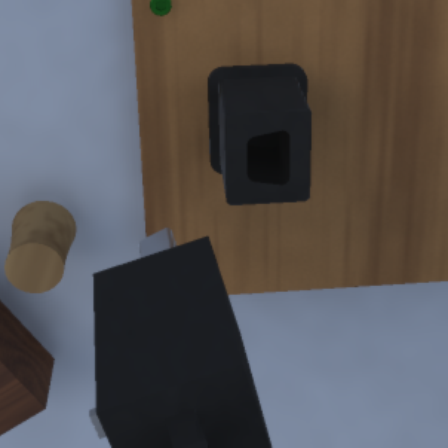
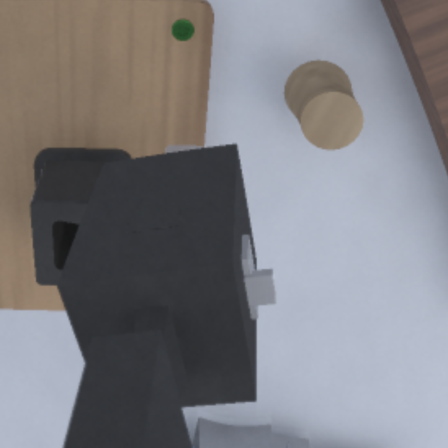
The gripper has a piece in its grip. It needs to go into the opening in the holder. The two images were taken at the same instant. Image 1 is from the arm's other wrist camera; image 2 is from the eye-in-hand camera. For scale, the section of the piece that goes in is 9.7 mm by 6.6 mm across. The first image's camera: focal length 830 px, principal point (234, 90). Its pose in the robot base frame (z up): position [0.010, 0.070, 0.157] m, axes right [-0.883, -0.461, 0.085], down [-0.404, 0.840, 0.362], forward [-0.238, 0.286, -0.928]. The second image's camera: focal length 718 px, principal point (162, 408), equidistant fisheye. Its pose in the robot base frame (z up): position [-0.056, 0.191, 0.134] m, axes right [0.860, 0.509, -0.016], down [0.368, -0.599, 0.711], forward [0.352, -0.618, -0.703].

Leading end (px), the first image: (160, 252)
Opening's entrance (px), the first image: (268, 158)
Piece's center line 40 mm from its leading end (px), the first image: (185, 405)
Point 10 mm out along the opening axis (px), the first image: (275, 184)
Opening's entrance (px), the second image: (74, 246)
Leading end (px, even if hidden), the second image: (190, 167)
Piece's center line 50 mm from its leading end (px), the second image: (159, 361)
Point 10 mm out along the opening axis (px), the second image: (67, 277)
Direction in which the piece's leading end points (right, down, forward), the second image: [0.10, -0.70, 0.70]
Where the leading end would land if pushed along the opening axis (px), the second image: (190, 164)
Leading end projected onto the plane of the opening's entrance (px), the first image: (160, 249)

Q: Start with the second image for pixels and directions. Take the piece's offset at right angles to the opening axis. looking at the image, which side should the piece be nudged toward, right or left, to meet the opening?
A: left

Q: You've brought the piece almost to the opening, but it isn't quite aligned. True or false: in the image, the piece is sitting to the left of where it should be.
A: False

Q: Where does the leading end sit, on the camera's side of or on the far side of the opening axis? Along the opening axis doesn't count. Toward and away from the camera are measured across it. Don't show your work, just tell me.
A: Camera's side

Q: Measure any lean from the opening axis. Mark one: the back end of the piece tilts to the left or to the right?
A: left

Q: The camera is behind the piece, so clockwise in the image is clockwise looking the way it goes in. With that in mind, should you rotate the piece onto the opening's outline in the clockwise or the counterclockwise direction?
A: Rotate it in the clockwise direction.

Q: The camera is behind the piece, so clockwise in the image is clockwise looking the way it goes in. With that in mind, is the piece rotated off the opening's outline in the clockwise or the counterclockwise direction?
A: It's rotated off in the counterclockwise direction.
